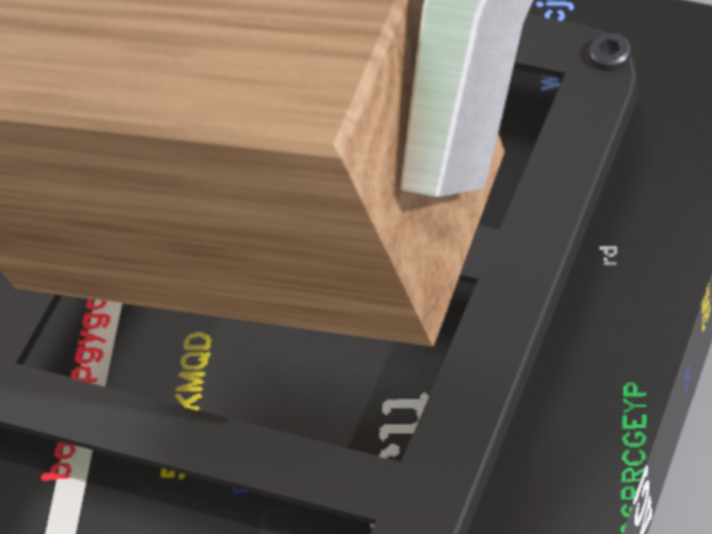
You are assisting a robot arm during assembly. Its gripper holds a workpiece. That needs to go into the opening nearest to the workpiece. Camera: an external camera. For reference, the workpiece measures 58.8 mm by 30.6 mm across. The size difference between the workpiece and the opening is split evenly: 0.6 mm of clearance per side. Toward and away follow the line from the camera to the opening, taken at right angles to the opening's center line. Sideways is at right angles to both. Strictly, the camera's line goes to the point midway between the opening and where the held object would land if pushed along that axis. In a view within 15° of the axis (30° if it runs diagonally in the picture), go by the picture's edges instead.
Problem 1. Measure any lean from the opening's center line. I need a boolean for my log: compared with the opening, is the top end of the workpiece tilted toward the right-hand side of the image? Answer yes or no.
no
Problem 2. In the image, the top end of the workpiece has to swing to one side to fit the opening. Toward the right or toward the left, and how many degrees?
Toward the right, 5°
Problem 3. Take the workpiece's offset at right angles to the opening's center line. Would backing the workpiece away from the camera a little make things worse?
No
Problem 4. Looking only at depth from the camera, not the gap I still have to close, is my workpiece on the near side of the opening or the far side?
It's on the near side.
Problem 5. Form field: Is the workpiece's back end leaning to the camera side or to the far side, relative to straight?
The back end leans 4° to the far side.
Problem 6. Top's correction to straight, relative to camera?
4° toward the camera.
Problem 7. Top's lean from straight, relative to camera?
4° away from the camera.
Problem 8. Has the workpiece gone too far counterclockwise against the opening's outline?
Yes
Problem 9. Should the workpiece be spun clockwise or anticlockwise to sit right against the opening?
clockwise
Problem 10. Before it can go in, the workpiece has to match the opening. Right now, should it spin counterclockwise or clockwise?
clockwise
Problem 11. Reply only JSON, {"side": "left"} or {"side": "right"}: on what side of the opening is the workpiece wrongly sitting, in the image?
{"side": "right"}
